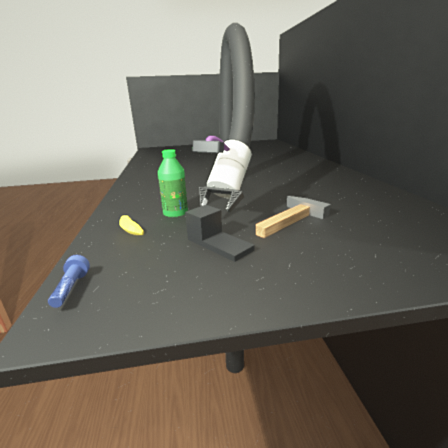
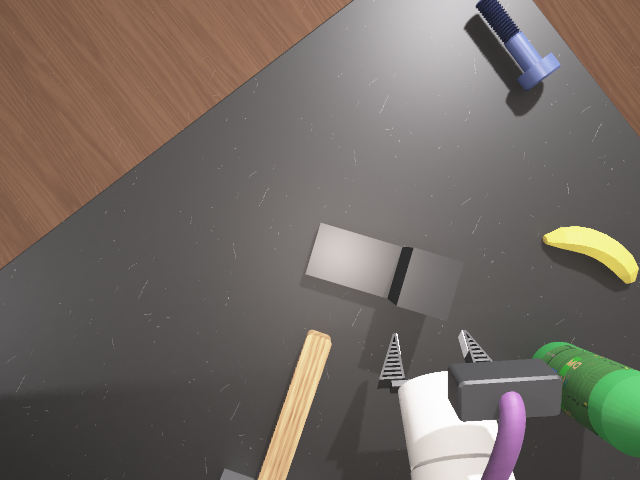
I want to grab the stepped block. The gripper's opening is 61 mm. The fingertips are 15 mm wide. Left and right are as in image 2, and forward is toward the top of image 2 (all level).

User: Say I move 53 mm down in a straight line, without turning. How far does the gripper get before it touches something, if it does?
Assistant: About 46 mm
